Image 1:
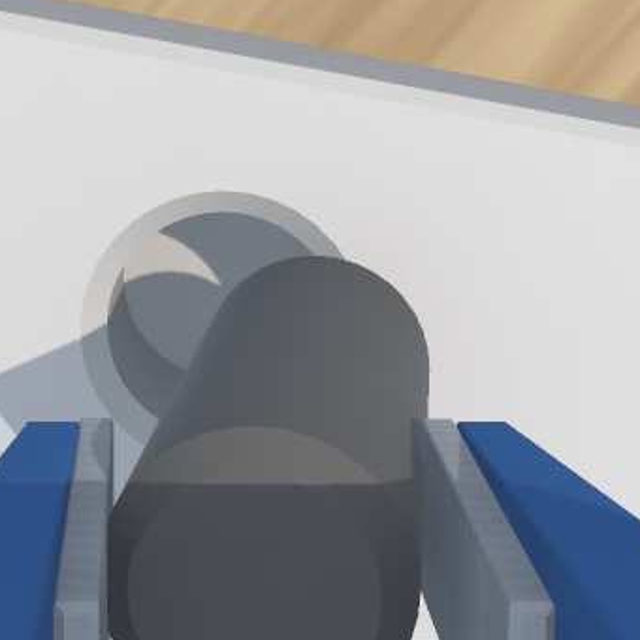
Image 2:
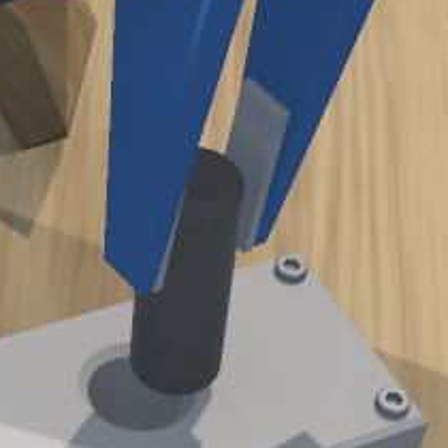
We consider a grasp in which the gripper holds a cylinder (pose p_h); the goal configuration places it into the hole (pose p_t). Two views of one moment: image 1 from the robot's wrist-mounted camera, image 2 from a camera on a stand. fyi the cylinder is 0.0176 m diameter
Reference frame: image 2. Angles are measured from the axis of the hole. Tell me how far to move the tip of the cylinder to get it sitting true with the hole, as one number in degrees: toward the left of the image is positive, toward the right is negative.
3°
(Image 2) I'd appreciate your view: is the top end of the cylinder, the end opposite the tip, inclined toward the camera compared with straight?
Yes
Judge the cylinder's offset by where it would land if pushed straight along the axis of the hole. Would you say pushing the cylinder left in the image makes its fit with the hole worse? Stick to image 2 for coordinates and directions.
No
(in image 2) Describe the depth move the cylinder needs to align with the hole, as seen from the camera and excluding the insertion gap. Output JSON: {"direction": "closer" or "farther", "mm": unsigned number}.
{"direction": "closer", "mm": 4.3}
